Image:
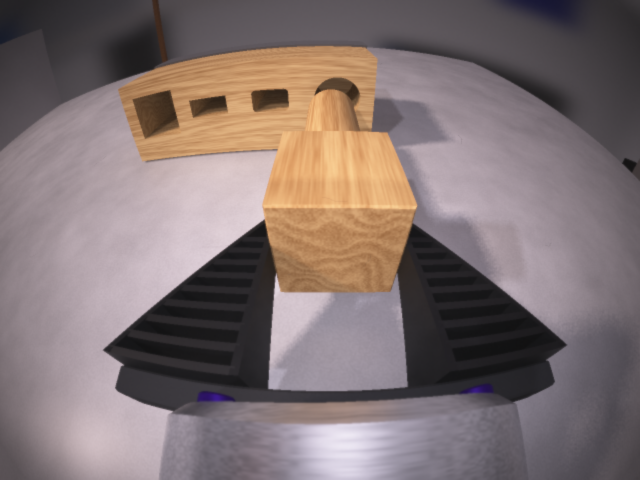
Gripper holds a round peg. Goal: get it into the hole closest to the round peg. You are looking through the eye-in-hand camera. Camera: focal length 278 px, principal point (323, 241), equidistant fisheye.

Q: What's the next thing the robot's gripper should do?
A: Shift the round peg 0.40 cm right and 0.28 cm to the near side. Then push it straight in.
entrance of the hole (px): (337, 99)
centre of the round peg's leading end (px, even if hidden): (331, 109)
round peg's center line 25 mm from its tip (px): (332, 127)
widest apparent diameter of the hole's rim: 46 px
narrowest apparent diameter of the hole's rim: 42 px
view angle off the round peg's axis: 20°
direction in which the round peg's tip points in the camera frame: [0.00, -0.73, 0.69]
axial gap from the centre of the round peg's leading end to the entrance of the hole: 1.04 cm
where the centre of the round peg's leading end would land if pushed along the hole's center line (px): (330, 104)
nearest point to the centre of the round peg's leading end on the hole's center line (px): (338, 104)
